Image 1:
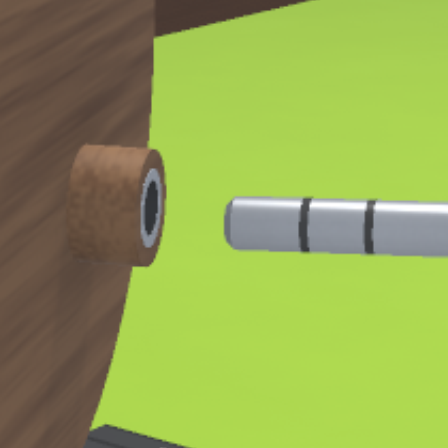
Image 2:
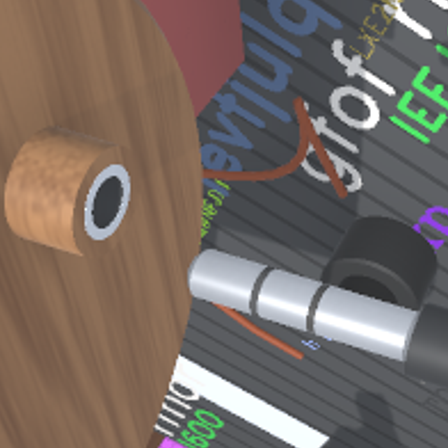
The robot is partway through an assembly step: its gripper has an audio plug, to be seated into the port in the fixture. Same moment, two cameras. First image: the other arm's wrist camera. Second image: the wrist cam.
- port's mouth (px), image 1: (150, 208)
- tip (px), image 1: (227, 222)
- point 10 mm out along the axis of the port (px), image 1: (231, 214)
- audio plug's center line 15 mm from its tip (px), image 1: (355, 226)
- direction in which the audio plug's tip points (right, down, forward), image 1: [-0.97, -0.04, 0.22]
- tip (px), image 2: (196, 270)
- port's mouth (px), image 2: (107, 202)
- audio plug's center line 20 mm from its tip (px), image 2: (343, 316)
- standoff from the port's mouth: 11.2 mm
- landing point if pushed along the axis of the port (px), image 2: (114, 246)
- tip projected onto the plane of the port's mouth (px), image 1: (135, 215)

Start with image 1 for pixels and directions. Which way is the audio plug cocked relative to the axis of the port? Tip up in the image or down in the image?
down

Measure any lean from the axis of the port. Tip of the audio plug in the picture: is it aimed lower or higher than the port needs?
lower

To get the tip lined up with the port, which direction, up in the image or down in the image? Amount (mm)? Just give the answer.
1.0 mm up

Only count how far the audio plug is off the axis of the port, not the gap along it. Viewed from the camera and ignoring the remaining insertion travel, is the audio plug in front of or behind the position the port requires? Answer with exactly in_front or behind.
in_front
